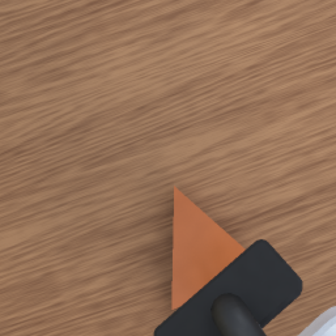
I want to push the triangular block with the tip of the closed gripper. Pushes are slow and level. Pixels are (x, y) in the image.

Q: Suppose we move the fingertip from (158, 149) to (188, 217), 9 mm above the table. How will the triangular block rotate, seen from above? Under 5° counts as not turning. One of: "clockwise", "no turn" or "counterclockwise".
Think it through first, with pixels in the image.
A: In the image, it goes mostly down.
The center of mass is at (204, 254).
The push's line passes through the center of mass.
Pushing down, through the center of mass, slides it with almost no turn.
Answer: no turn
